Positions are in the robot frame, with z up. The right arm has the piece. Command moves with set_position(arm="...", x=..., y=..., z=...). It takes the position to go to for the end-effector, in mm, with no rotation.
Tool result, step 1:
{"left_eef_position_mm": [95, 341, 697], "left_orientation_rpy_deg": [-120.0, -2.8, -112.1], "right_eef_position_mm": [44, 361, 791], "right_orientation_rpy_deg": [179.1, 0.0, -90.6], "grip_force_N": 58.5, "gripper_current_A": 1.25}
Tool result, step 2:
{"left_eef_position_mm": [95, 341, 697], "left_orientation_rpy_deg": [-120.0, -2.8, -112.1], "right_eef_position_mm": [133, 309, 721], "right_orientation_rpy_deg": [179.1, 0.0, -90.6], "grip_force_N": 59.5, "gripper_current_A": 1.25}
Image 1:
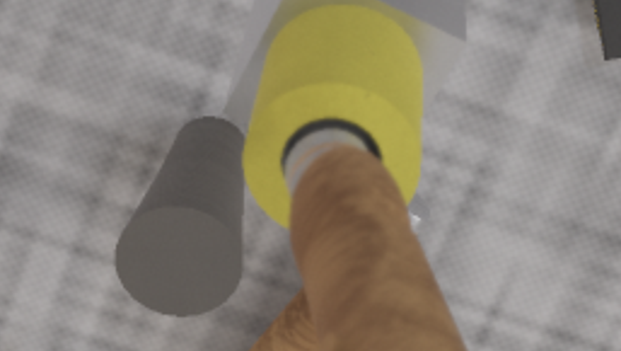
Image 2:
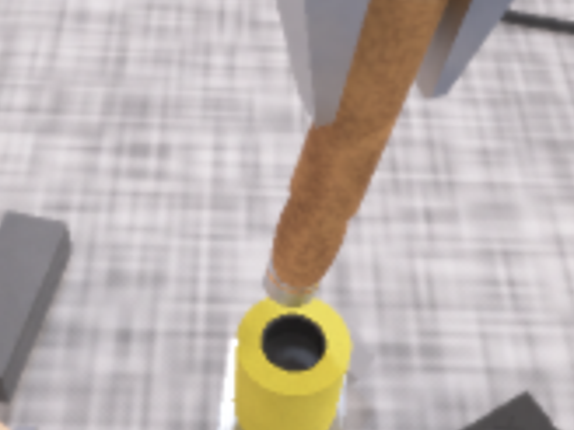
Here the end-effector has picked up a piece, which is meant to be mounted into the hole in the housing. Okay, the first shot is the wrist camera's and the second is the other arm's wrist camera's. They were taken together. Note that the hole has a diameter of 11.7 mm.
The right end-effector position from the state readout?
[133, 309, 721]

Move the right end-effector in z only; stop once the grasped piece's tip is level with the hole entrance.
set_position(arm="right", x=133, y=309, z=710)
